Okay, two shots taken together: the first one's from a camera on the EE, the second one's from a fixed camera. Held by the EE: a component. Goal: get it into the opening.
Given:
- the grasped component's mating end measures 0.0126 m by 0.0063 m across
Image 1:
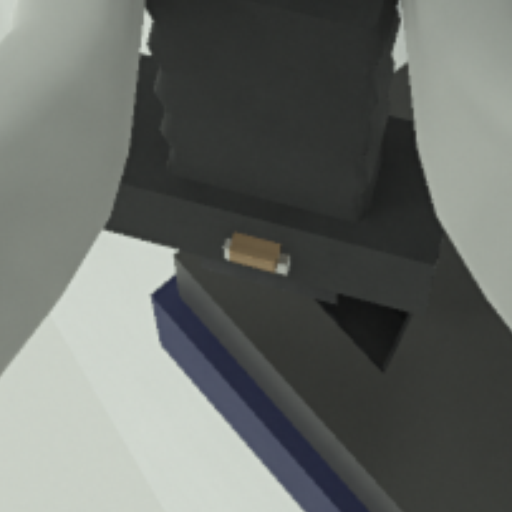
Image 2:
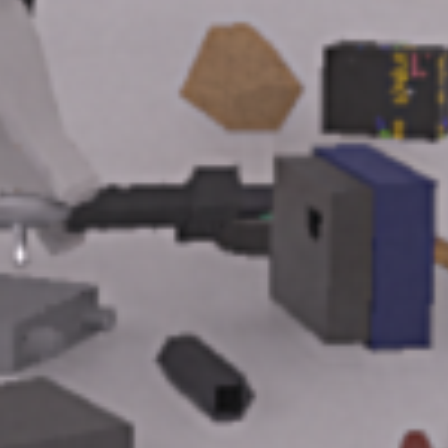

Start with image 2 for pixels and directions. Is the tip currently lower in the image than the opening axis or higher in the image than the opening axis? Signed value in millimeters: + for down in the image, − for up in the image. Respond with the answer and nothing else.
-6.5

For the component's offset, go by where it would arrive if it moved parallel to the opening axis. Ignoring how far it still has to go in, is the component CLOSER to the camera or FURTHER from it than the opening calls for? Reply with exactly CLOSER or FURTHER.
CLOSER

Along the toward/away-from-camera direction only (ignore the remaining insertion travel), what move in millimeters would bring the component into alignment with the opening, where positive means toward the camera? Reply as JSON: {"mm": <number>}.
{"mm": -5.3}

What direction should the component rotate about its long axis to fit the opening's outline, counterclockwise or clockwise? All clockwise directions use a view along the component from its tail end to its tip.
clockwise

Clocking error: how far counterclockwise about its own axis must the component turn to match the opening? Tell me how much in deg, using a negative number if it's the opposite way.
-32.6

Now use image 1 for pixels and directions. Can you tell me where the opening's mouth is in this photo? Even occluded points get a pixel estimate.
(359,285)

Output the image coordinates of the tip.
(278,256)

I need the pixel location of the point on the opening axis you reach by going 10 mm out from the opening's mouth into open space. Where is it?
(363,249)

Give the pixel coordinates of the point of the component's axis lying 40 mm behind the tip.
(274,59)

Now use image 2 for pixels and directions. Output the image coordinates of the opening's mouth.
(313,223)

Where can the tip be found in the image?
(268,202)

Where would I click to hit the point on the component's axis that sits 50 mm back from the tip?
(86,209)

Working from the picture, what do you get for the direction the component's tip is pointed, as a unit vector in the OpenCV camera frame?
[0.91, 0.02, 0.41]

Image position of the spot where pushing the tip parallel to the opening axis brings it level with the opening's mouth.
(318,200)

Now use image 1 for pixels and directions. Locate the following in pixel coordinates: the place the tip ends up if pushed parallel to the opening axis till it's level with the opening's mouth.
(278,306)

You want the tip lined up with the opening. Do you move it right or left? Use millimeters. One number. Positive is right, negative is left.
7.9

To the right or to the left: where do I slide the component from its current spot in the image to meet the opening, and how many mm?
To the right, 7.9 mm
